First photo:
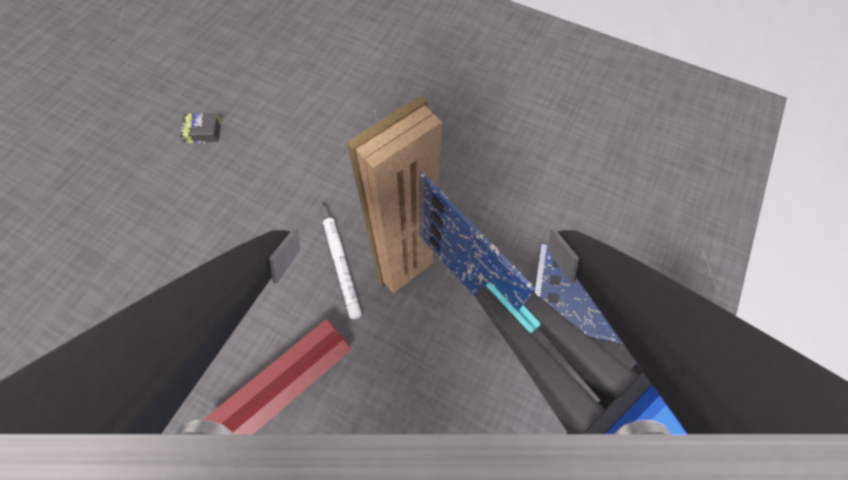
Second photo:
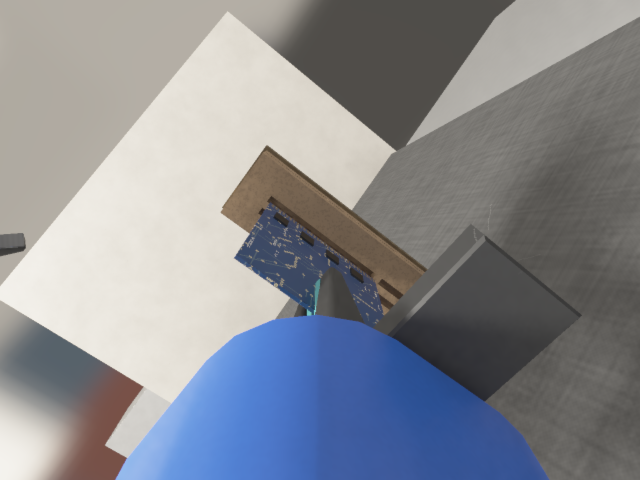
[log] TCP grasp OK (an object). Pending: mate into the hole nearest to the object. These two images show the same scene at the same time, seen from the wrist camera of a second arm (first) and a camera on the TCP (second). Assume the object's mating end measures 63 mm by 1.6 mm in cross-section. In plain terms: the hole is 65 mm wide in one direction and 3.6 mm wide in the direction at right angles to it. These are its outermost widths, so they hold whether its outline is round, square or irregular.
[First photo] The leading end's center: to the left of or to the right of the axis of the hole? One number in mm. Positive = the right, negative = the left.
-0.5

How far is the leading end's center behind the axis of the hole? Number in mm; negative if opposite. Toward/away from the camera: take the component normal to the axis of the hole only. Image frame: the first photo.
0.2
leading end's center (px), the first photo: [420, 207]
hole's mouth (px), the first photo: [413, 199]
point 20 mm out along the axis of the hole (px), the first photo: [439, 226]
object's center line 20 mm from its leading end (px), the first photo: [446, 235]
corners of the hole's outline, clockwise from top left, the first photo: [409, 164], [416, 159], [416, 226], [412, 229]
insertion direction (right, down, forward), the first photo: [-0.64, -0.70, 0.32]
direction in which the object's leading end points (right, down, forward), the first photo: [-0.64, -0.70, 0.32]
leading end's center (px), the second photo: [323, 243]
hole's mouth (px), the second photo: [323, 238]
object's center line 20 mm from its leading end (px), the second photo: [322, 258]
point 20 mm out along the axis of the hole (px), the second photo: [322, 252]
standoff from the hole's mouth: 5.5 mm
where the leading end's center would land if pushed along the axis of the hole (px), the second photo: [323, 239]
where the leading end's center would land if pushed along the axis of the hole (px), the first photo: [413, 200]
